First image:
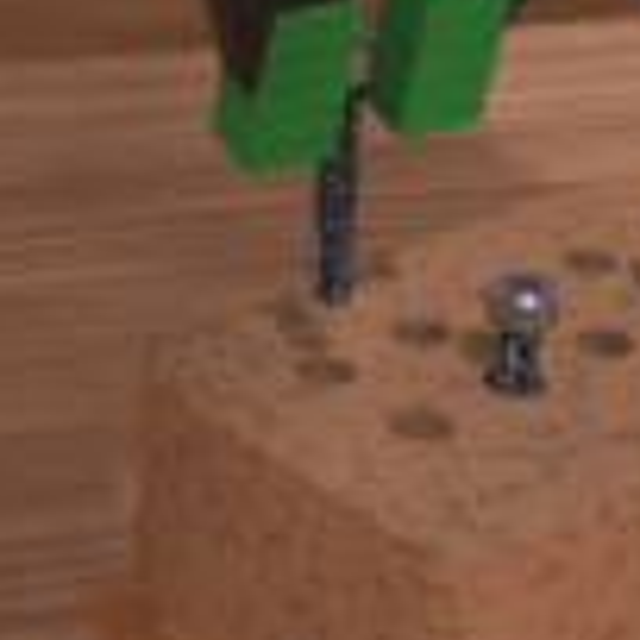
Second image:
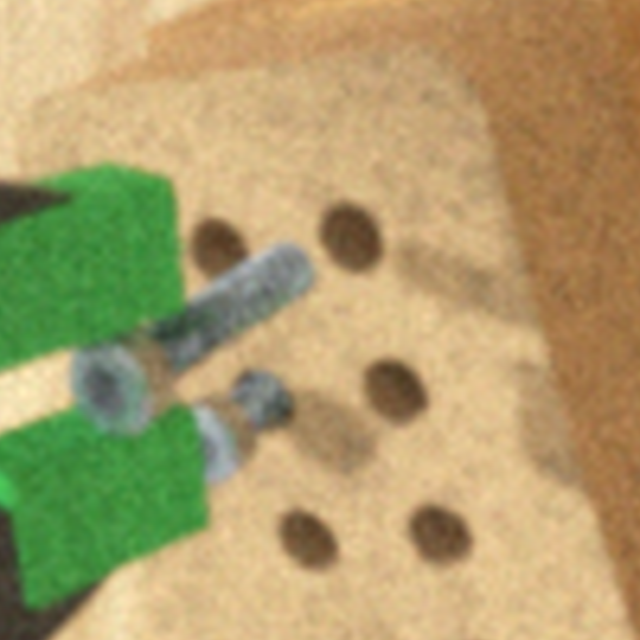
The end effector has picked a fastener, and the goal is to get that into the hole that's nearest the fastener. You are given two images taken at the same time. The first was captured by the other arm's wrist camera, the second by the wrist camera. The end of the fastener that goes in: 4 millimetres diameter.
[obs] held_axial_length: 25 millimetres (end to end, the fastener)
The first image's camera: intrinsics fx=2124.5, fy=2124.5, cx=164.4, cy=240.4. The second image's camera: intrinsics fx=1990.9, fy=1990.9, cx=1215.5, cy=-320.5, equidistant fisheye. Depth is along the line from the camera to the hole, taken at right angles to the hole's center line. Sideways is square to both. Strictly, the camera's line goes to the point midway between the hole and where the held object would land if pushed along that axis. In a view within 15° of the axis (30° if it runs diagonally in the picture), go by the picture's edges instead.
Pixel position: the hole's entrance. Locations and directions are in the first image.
(325, 370)

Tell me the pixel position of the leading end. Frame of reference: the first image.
(330, 298)

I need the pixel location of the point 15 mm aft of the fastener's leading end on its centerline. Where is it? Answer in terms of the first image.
(338, 142)

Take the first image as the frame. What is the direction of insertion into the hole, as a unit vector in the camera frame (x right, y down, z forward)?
[-0.01, 0.90, 0.44]

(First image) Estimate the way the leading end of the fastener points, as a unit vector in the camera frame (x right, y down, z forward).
[-0.01, 0.90, 0.44]

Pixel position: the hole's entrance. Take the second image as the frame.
(351, 238)

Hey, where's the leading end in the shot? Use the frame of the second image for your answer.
(294, 266)

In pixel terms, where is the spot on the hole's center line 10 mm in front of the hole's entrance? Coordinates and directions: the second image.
(287, 281)

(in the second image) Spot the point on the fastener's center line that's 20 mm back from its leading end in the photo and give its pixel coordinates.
(145, 364)

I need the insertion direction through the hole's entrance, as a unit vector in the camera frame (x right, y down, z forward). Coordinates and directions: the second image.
[0.05, -0.04, 1.00]

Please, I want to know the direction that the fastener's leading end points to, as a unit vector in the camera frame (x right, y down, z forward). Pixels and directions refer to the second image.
[0.05, -0.04, 1.00]

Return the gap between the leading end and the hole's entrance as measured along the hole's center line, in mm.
7.8 mm

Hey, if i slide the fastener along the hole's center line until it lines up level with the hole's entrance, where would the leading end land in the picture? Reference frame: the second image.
(343, 234)

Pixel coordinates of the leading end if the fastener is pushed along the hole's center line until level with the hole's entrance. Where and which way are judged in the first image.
(326, 374)

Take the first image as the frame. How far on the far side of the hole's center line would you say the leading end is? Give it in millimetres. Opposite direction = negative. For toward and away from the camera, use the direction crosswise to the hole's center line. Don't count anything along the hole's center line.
-0.7
